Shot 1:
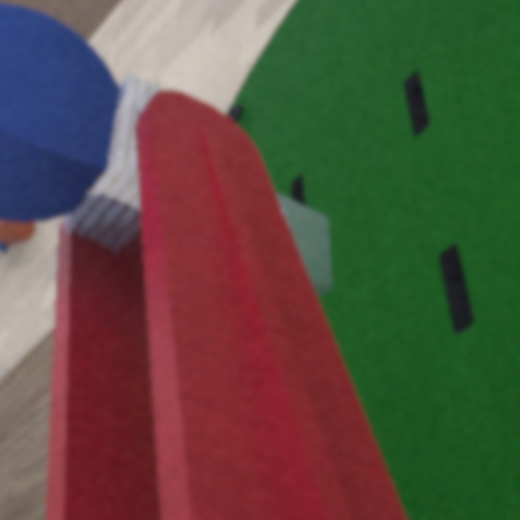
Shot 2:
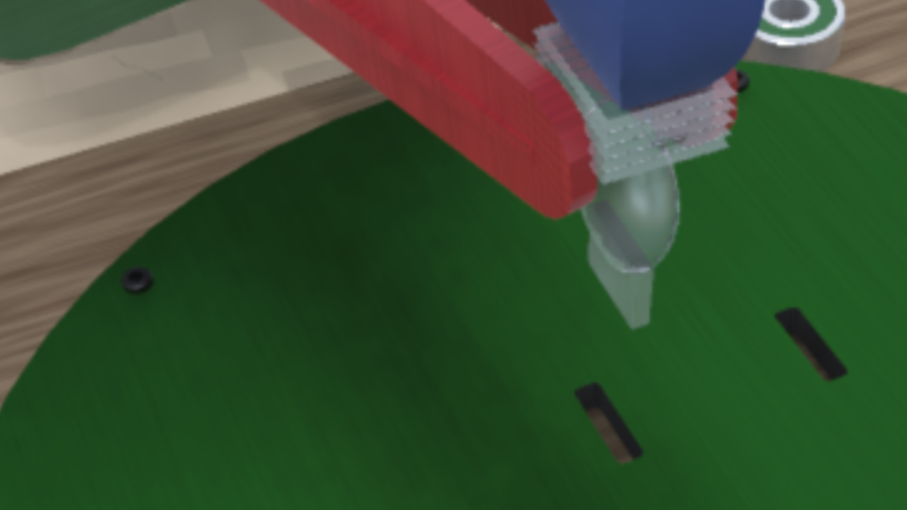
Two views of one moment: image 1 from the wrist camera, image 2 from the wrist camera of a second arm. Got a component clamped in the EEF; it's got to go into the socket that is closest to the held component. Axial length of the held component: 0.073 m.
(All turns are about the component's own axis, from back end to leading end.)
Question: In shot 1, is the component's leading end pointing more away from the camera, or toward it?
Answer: away
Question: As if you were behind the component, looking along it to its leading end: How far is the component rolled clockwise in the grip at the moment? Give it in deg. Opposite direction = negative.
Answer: +11.3
